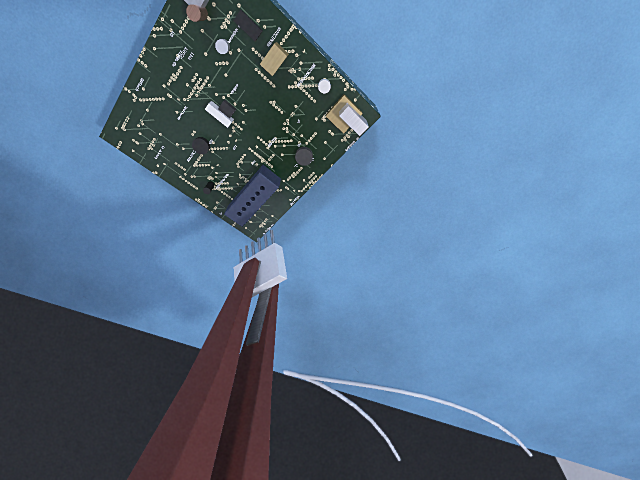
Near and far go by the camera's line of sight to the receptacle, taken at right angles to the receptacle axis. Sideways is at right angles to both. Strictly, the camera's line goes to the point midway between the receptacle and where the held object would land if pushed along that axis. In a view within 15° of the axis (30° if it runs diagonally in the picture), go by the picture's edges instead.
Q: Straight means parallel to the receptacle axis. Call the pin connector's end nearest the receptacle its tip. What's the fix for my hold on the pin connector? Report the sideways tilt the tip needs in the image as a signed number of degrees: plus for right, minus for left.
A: 19°
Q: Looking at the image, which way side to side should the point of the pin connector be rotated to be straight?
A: Right
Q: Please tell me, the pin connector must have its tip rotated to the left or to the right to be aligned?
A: To the right.
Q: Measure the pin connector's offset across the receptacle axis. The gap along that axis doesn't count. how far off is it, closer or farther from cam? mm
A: farther, 6.6 mm
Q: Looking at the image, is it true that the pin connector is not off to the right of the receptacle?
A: No
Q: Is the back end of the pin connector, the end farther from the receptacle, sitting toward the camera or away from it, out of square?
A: Away from it
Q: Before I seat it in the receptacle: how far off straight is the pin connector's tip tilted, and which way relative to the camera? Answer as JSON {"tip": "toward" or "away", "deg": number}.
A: {"tip": "toward", "deg": 14}
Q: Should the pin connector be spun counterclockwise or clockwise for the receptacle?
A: Counterclockwise
